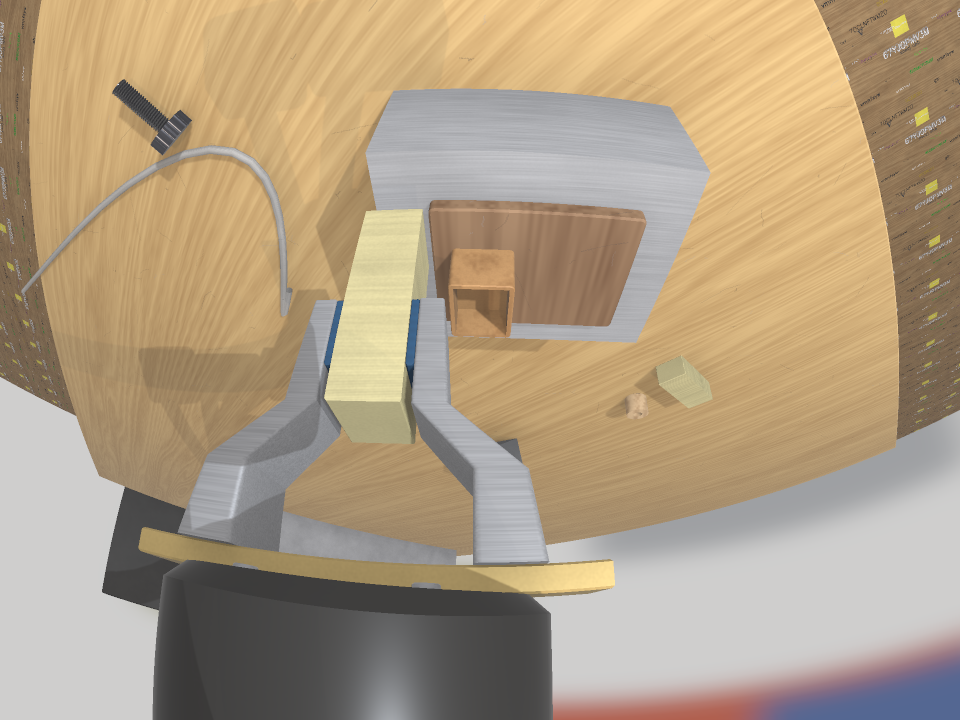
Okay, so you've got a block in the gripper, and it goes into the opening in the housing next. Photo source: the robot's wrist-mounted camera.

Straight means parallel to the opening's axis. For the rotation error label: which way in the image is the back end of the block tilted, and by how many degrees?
Right, 2.3°
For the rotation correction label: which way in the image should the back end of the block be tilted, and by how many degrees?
Left, 2.3°
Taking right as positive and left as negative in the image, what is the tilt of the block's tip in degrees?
-2.3°
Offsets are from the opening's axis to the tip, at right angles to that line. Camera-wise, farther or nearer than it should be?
Nearer
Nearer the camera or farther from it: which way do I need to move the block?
Farther from it.
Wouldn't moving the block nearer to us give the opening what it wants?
No
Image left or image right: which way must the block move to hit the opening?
Image right
